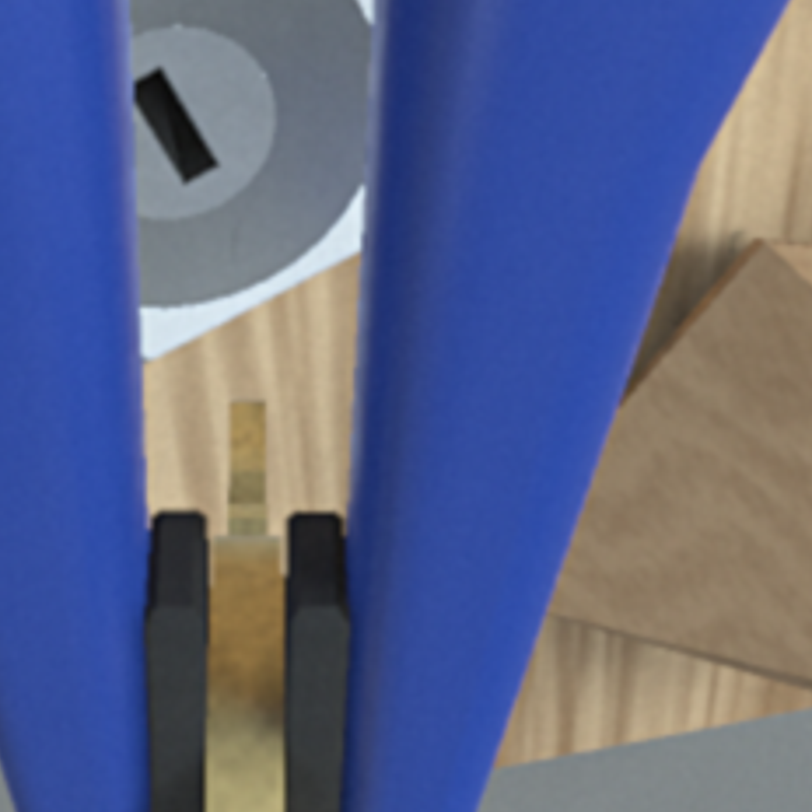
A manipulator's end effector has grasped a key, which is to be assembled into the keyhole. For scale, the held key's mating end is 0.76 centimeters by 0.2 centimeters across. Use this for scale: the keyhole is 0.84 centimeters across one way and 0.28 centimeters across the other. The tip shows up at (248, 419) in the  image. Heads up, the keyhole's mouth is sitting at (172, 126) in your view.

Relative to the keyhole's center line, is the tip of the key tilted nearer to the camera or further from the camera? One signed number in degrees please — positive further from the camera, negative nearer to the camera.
8
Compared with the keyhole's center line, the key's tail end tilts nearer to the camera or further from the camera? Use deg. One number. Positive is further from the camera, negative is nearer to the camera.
-8
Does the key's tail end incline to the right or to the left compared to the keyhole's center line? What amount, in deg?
left, 8°
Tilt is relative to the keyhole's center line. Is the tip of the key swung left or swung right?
It's swung right.
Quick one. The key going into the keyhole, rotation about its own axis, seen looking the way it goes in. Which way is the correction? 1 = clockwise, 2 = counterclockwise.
2
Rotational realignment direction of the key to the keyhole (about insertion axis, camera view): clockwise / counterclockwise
counterclockwise
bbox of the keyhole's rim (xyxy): [123, 64, 220, 185]
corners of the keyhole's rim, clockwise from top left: (123, 86), (160, 64), (220, 165), (184, 185)
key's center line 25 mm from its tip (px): (245, 721)
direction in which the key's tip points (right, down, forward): [0.01, -0.71, 0.71]
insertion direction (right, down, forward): [-0.15, -0.77, 0.62]
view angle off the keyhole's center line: 32°
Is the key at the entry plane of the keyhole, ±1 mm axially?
no
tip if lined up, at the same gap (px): (247, 422)
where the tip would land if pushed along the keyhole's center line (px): (173, 123)
